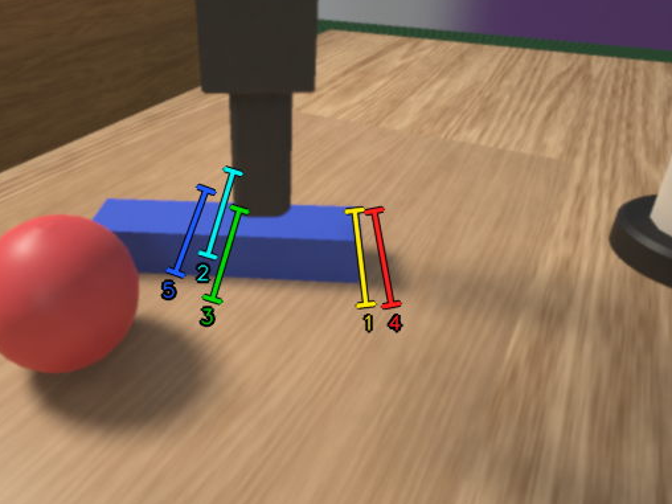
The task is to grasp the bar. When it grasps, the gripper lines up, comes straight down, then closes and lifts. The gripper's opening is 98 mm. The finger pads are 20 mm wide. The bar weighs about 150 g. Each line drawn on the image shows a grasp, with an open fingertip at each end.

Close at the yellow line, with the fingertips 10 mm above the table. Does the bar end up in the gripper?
Yes
